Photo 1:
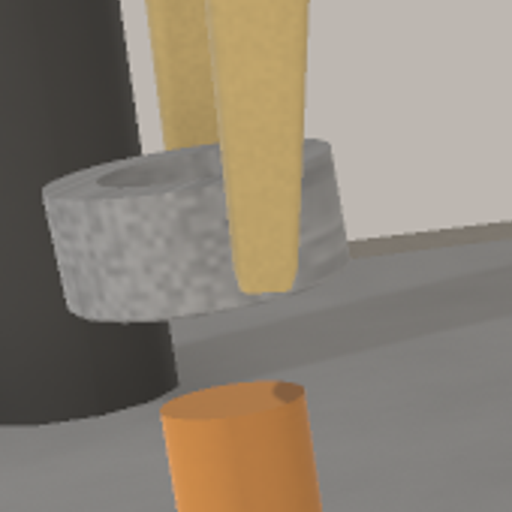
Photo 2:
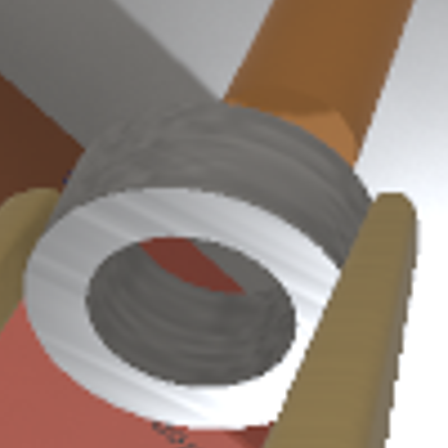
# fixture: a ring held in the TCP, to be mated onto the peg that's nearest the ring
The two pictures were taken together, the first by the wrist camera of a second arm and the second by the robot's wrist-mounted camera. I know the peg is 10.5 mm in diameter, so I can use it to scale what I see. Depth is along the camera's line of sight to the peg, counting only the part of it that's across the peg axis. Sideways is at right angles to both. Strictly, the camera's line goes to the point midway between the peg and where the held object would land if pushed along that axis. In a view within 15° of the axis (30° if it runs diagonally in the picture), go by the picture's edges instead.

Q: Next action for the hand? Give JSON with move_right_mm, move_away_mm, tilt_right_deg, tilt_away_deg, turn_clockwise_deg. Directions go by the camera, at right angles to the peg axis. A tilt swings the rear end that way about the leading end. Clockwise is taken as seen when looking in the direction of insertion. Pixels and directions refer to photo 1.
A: {"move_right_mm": 0.2, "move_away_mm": -1.7, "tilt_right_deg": 2, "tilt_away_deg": 2, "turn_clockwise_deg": 0}
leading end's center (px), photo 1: (211, 284)
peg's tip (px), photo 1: (233, 399)
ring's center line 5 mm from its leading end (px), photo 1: (198, 217)
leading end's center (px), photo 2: (226, 221)
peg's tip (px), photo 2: (283, 147)
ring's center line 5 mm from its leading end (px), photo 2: (207, 274)
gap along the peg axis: 8.4 mm
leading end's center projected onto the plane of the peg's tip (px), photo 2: (259, 147)
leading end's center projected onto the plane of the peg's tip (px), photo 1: (229, 395)
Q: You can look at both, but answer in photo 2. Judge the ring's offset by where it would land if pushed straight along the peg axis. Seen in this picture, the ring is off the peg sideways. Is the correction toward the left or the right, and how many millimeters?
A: Toward the right, 1.5 mm
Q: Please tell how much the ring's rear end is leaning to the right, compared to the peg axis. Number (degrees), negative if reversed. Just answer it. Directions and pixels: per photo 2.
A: 2.7
